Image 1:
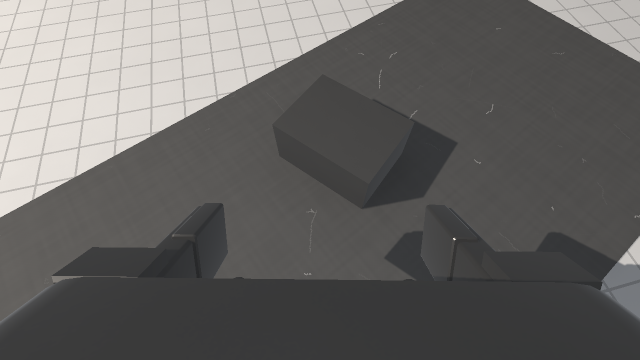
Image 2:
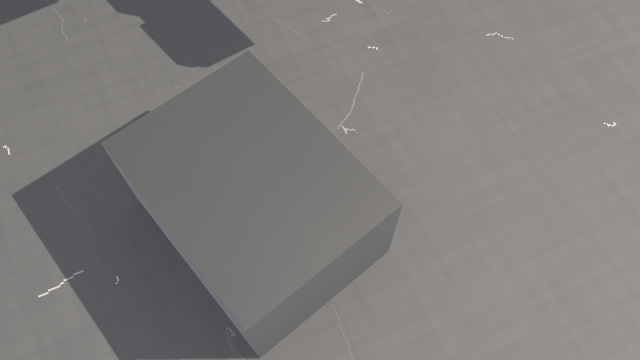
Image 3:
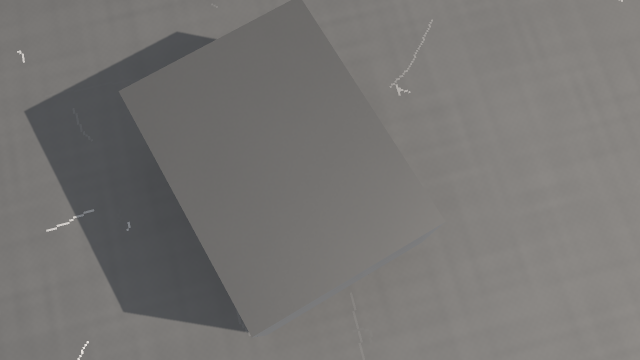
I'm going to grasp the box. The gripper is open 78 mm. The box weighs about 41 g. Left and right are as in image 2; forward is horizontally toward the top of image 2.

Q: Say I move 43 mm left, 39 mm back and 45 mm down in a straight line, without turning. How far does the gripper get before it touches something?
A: All the way
